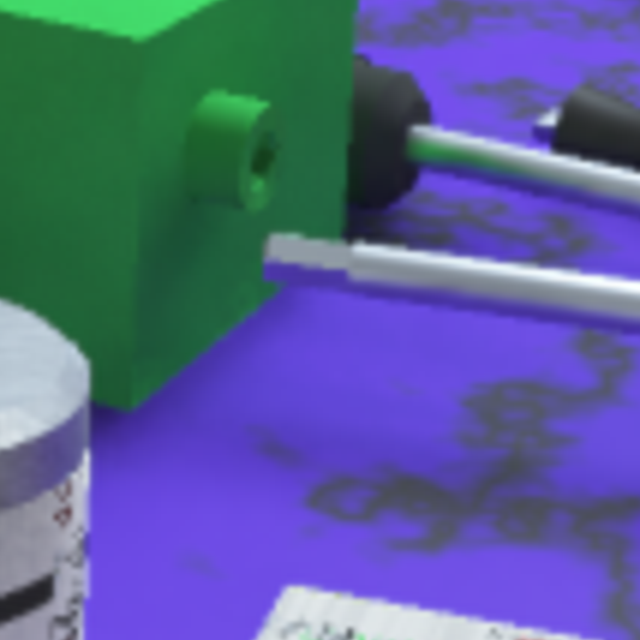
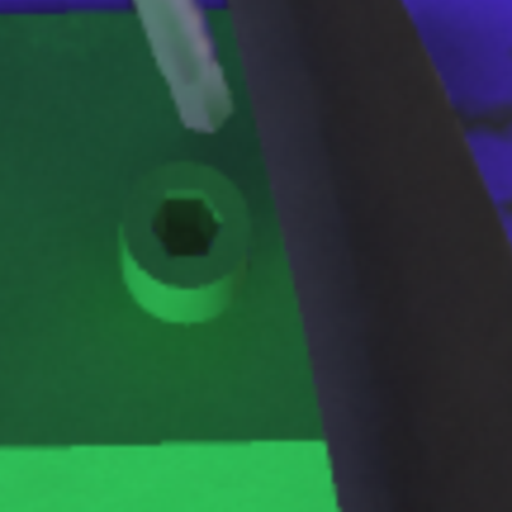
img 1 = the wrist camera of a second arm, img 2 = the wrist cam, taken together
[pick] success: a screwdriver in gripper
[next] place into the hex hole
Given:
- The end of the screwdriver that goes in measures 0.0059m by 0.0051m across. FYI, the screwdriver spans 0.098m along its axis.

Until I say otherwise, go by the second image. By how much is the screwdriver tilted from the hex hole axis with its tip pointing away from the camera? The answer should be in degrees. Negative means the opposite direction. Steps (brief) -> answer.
Tip at (206, 107)
10 mm back along its center line: (187, 55)
If it were straight, that would be at (209, 53)
The difference has a component of 2.4 px toward the camera
At about 9.83 px/mm, that's 2.4 / 9.83 = 0.2 mm
Its tail end leans asin(0.2 / 10) = 1° that way, so its tip points away from the camera
So: 1
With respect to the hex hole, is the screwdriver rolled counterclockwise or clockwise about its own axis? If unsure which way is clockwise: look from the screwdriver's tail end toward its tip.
Clockwise
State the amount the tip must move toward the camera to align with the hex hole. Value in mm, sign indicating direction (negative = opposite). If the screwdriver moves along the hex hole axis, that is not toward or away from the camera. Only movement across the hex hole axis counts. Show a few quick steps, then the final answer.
The second image: tip at (206, 107), hex hole at (186, 224)
The first image: tip at (266, 256), hex hole at (263, 158)
Let g be the gap along the axis, d the offset away from the second image's camera, and s the offset to the right in the second image
s ≈ 1.4 mm
In the second image it looks 10.5 mm out along the axis: 0.44 g + 0.9 d - 0.01 s = 10.5
In the first image it looks 2.6 mm out along the axis: 0.92 g + 0.11 d - 0.37 s = 2.6
Solving: g = 2.1 mm, d = 10.6 mm
So: 10.6
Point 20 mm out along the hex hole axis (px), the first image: (431, 195)
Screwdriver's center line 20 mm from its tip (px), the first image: (443, 281)
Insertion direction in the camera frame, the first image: [-0.92, -0.22, 0.32]
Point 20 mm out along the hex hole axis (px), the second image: (191, 116)
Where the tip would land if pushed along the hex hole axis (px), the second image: (205, 117)
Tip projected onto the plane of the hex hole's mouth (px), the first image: (249, 253)
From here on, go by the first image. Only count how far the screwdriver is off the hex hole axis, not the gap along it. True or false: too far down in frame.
True
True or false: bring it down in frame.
False
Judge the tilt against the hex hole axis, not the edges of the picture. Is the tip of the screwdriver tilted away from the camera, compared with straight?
No
